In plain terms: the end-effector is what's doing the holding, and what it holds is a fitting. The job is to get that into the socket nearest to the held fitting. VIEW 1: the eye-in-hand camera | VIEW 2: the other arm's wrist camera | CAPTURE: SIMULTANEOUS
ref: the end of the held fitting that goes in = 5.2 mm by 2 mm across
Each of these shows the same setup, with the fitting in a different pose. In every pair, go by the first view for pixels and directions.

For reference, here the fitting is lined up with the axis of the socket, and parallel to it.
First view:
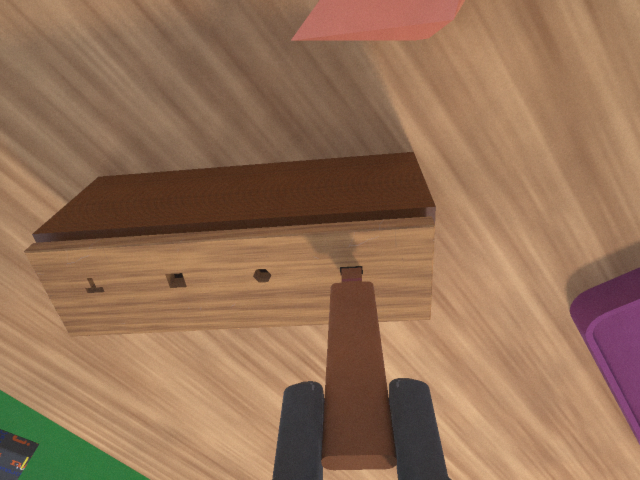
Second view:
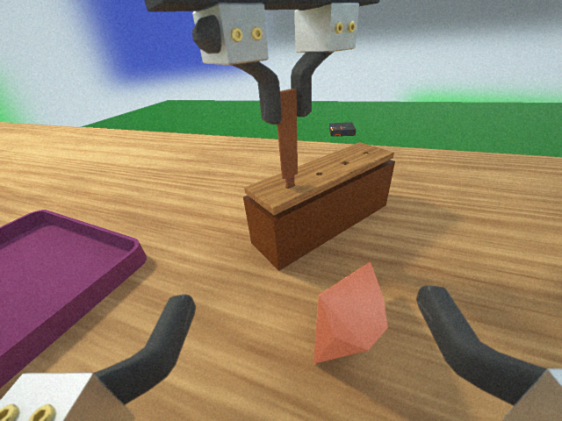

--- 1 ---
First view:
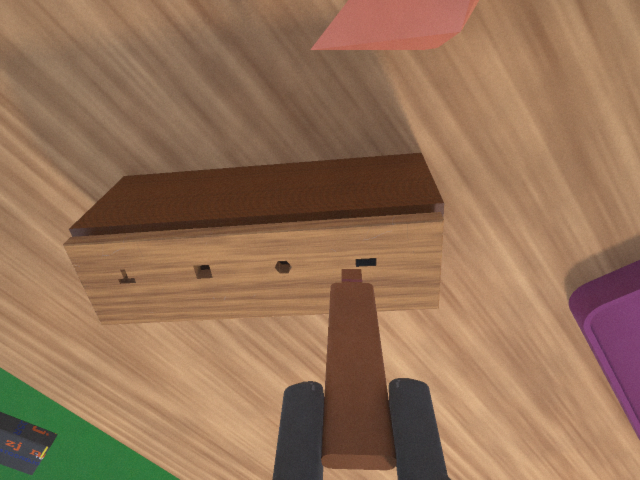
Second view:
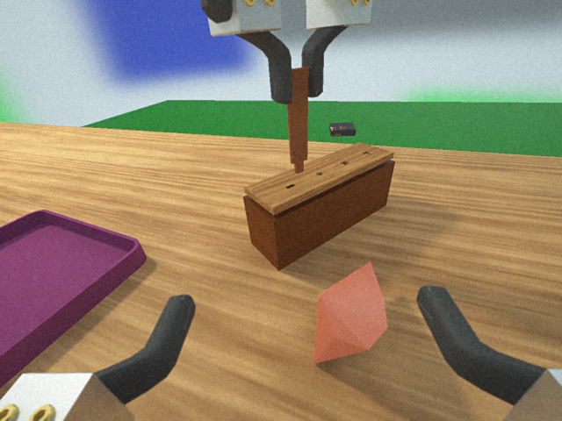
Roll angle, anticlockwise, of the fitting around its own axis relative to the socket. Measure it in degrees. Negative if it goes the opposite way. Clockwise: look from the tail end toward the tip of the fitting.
-5
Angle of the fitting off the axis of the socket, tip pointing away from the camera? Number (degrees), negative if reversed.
0
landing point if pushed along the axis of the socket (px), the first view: (350, 252)
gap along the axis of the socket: 9.2 mm

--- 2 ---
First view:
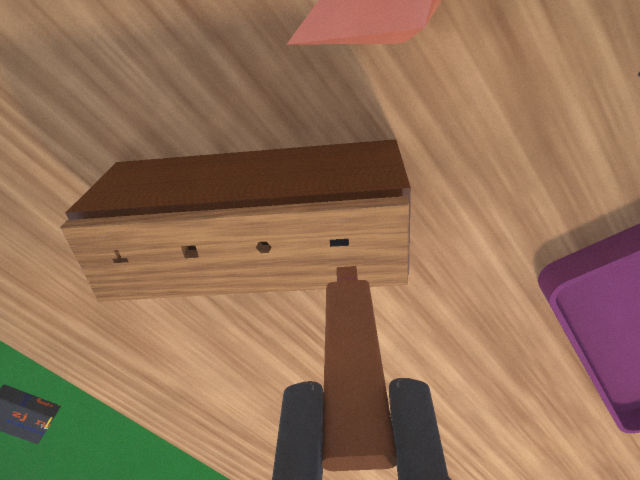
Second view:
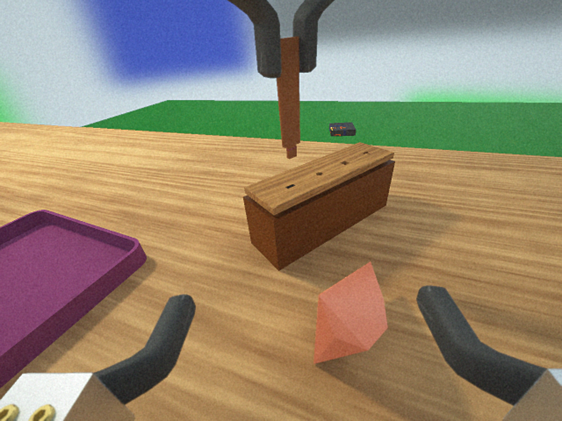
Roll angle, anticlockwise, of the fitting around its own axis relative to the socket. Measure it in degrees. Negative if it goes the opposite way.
0
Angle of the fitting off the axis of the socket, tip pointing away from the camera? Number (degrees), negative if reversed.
2
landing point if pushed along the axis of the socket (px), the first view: (345, 226)
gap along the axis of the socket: 21.0 mm
